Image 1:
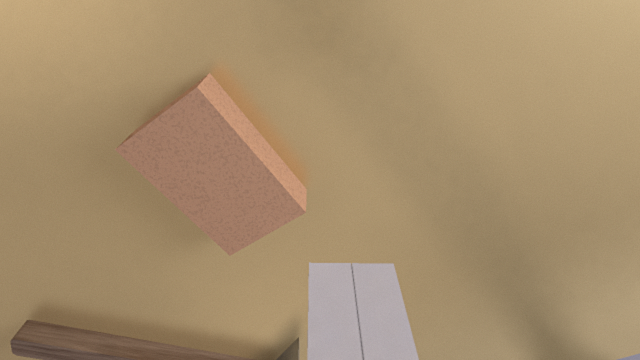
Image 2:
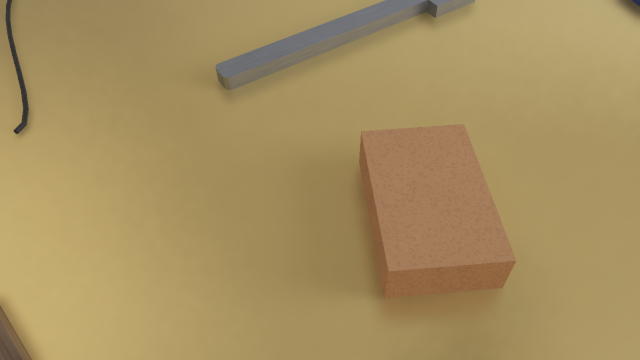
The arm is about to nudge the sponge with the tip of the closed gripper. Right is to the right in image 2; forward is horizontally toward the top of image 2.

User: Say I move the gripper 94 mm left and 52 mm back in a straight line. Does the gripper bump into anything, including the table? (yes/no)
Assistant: no
